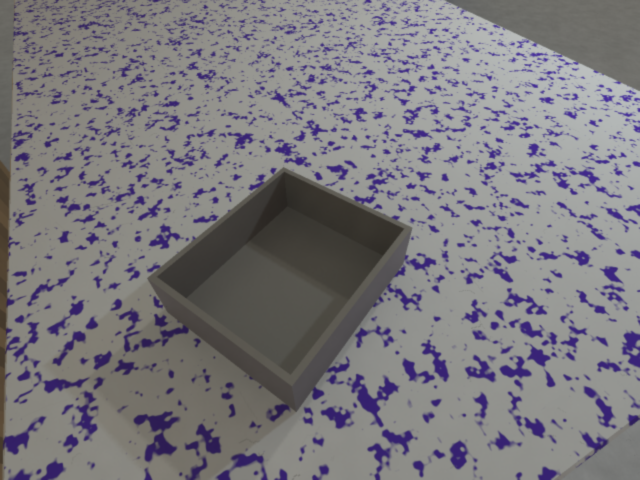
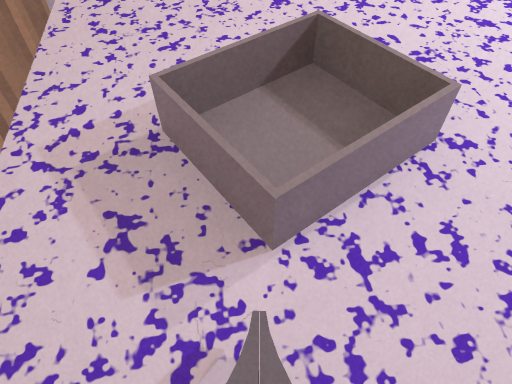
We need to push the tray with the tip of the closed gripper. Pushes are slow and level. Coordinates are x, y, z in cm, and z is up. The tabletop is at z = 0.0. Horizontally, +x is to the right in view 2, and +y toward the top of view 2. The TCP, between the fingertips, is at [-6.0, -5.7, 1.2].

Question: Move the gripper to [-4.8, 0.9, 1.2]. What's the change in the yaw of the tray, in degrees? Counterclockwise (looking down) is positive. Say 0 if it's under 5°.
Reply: 0

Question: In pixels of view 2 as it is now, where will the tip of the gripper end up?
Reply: [281, 189]

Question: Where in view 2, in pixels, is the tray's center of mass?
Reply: [298, 118]

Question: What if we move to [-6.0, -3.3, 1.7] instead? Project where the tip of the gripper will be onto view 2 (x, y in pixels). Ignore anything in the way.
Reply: [258, 257]
